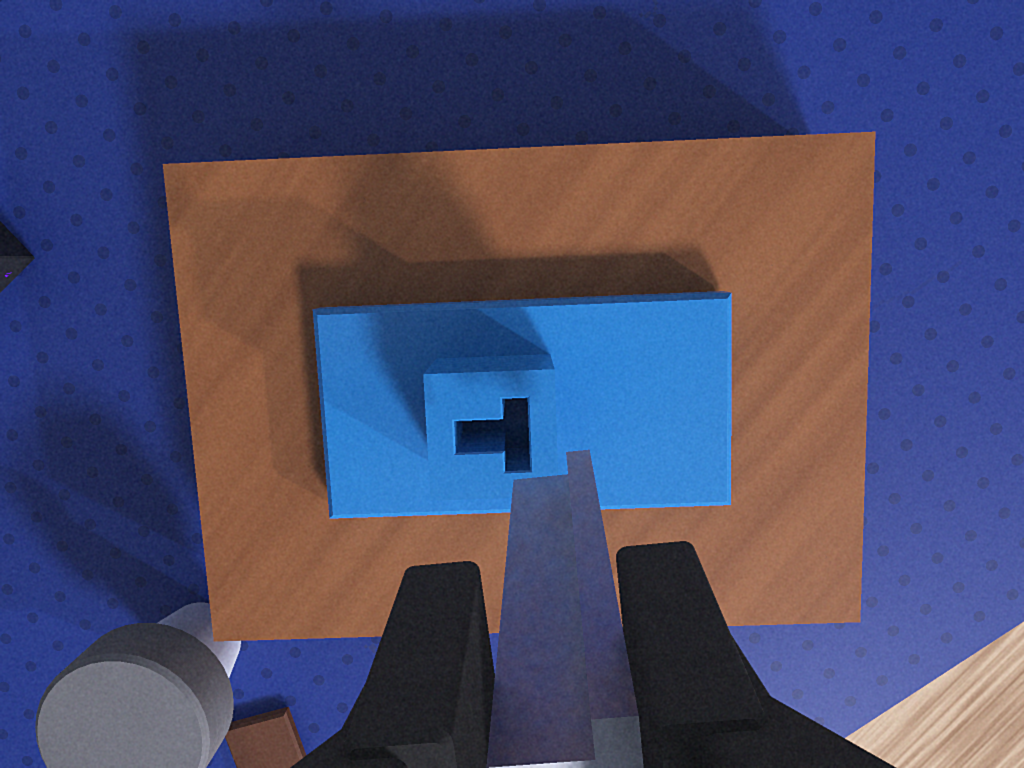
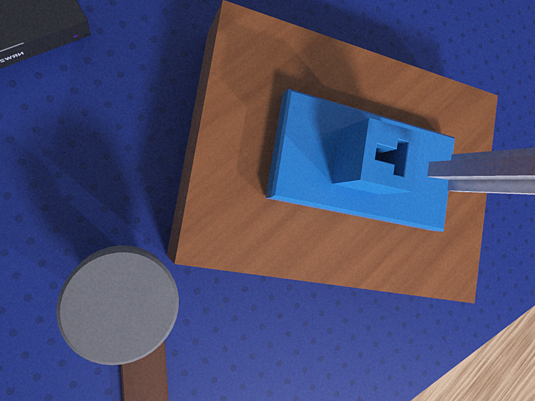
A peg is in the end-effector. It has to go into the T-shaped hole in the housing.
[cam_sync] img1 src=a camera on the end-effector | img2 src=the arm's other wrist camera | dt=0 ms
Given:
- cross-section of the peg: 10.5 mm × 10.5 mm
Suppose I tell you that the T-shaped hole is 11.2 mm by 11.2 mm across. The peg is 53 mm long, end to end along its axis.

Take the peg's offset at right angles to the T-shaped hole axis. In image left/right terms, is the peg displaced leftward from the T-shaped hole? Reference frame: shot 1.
No

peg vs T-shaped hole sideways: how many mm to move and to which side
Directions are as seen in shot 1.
9 mm, left

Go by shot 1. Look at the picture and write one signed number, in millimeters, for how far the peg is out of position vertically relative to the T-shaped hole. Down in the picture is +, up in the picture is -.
+4 mm

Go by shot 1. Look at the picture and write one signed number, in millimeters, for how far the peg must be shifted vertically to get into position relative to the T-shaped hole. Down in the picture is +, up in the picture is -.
-4 mm

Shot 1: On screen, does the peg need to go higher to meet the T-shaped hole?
Yes

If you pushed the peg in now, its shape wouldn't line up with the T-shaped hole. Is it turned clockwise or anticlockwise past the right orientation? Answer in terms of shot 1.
It's turned anticlockwise past it.

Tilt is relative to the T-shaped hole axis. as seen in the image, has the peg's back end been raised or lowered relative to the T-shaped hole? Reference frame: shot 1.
it's been lowered.
